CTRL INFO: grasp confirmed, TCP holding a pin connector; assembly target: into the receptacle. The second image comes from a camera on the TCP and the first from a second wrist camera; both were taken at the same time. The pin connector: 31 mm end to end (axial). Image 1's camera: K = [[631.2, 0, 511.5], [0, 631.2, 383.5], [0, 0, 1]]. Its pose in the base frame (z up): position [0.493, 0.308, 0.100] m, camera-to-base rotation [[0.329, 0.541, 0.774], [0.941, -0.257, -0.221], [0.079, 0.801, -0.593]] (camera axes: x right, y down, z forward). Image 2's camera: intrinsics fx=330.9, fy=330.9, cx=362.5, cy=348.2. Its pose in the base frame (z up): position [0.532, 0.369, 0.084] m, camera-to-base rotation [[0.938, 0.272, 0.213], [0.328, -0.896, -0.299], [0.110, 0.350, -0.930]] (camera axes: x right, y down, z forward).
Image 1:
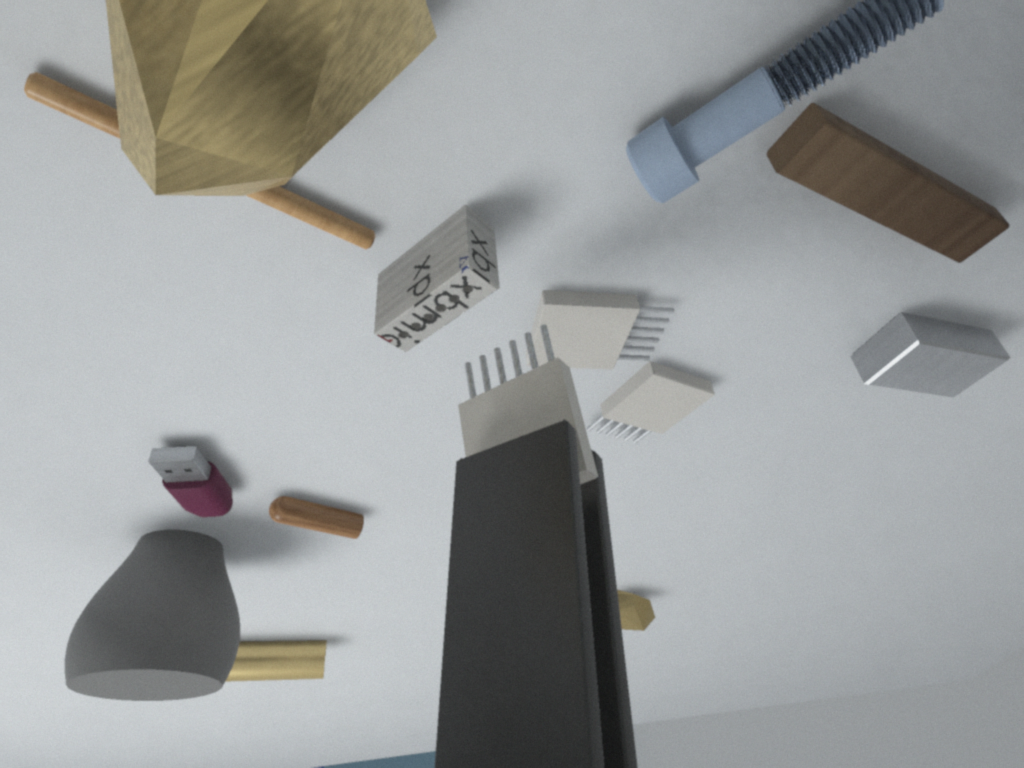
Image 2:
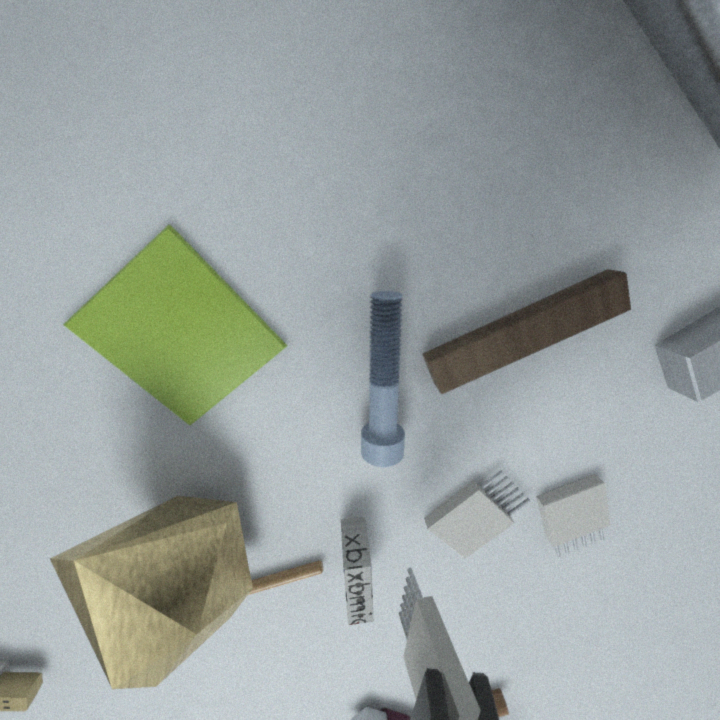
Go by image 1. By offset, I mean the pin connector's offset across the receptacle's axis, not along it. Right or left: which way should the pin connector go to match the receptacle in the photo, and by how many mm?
Left, 13.0 mm

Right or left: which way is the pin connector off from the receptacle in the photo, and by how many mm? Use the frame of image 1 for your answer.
Right, 13.0 mm

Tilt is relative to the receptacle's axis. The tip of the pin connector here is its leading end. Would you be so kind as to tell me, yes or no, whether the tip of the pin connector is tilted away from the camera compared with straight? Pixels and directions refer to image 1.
No

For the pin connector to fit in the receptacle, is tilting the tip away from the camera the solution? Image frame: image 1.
Yes

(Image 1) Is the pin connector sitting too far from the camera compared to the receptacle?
Yes

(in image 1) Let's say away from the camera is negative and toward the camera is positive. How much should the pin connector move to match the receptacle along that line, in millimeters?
+5.9 mm

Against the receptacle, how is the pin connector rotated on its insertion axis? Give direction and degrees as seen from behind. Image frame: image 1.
Clockwise 9°

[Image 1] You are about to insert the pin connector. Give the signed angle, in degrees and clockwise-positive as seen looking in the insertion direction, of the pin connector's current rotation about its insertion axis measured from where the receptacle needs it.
+9°

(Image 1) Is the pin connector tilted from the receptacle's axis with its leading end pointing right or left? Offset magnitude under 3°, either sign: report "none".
left

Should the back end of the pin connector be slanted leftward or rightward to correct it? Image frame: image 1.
It should be slanted leftward.

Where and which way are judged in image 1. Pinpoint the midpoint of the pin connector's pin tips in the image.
x=504, y=345

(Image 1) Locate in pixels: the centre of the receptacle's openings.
x=435, y=313

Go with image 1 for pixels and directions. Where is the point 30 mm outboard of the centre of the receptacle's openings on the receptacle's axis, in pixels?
x=436, y=450

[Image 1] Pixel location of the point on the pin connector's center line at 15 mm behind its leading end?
x=518, y=412

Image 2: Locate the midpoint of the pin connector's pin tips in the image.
x=404, y=591

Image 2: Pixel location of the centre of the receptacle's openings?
x=359, y=597

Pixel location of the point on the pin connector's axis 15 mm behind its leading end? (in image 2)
x=426, y=652

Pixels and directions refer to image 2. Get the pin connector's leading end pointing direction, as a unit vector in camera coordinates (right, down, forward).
[-0.23, -0.33, 0.92]

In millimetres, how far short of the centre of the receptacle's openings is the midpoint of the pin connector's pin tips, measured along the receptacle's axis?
3.9 mm

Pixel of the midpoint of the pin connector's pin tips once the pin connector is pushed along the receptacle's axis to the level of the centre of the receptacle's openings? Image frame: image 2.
x=401, y=578

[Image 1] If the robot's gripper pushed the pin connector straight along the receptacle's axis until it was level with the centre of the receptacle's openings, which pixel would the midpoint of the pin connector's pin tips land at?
x=503, y=330

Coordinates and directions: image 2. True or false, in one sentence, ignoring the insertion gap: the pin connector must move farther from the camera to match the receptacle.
True, it must move farther from the camera.

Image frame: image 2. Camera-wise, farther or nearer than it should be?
Nearer
